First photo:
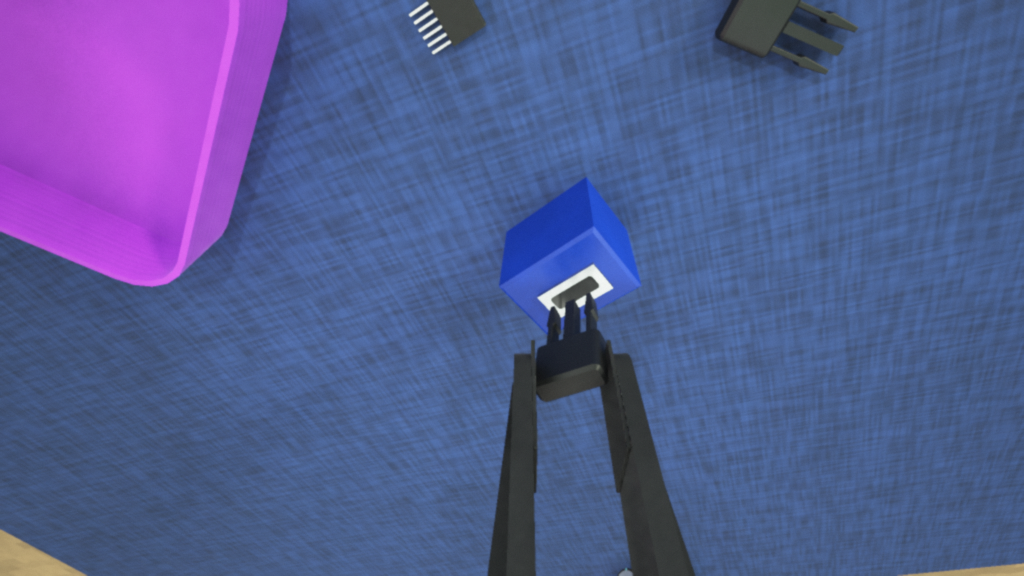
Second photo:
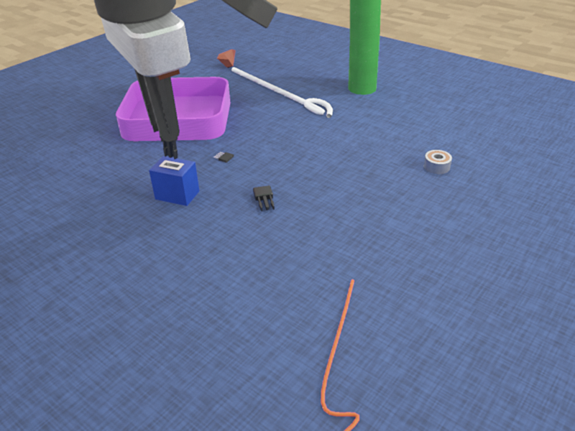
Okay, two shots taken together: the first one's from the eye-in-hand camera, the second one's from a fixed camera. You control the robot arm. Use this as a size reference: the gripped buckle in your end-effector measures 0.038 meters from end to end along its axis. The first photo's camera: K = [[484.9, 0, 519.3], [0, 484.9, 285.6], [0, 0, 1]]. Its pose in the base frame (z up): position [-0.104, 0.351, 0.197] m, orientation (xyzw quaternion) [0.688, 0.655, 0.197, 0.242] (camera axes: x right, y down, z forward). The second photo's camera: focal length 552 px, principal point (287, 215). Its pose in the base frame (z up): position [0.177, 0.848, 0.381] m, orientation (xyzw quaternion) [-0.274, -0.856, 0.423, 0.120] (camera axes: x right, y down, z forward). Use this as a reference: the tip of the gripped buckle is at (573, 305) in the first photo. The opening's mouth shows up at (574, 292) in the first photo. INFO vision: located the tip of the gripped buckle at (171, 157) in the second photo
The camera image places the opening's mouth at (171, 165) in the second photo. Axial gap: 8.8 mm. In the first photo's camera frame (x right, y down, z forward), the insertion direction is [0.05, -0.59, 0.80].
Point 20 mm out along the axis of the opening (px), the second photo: (168, 149)
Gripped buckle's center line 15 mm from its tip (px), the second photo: (169, 144)
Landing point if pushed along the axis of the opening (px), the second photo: (172, 164)
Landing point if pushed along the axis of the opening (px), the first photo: (572, 289)

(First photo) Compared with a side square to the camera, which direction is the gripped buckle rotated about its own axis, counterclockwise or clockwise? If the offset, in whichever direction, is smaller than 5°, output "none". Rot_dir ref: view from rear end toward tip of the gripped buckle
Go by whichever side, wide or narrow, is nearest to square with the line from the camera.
Counterclockwise

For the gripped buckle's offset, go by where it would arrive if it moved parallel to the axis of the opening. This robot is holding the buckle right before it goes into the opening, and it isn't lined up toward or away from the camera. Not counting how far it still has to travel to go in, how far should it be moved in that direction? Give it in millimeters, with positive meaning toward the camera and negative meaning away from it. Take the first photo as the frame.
-1.5 mm

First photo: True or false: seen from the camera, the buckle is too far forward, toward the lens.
True

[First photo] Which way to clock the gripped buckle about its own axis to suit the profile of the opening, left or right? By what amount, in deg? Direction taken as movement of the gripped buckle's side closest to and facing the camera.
Left, 10°

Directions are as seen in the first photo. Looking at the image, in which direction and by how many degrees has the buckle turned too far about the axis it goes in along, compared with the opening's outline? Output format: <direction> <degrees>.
clockwise 10

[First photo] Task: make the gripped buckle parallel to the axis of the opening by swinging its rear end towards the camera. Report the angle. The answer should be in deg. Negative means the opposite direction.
-4

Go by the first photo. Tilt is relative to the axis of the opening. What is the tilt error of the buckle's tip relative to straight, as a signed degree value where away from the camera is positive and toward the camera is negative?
+4°

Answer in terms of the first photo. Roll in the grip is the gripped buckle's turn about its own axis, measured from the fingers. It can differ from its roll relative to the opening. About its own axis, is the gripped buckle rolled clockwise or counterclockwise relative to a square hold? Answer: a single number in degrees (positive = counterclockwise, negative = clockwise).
28

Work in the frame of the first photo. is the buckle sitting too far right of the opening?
no

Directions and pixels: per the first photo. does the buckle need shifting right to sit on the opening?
yes

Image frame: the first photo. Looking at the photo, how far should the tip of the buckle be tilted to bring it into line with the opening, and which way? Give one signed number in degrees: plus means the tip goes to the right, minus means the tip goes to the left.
-4°

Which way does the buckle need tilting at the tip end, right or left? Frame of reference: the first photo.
Left

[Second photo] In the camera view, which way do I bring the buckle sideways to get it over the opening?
To the left

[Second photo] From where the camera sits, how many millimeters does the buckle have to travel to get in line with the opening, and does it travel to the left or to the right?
1.0 mm, to the left
